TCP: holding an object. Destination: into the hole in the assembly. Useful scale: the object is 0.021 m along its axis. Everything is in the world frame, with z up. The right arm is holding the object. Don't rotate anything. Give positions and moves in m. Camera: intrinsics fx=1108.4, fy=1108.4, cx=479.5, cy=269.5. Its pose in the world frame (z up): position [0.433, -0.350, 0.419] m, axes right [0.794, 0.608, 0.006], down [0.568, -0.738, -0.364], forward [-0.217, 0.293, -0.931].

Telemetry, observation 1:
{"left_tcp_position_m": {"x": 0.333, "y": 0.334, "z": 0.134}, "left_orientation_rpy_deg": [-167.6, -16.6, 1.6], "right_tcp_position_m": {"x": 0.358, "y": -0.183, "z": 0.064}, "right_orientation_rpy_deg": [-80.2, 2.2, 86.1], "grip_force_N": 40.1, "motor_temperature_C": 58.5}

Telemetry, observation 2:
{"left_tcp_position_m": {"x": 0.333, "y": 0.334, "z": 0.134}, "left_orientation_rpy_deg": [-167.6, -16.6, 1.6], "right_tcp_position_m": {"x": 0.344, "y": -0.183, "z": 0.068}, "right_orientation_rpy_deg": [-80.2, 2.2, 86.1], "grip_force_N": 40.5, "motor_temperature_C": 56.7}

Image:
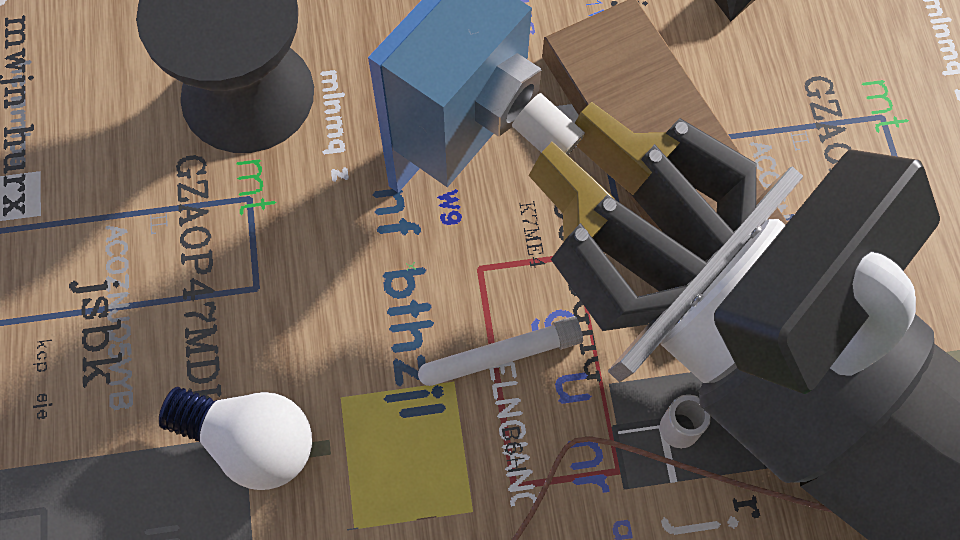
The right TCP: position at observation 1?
{"x": 0.358, "y": -0.183, "z": 0.064}
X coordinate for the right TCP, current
0.344 m
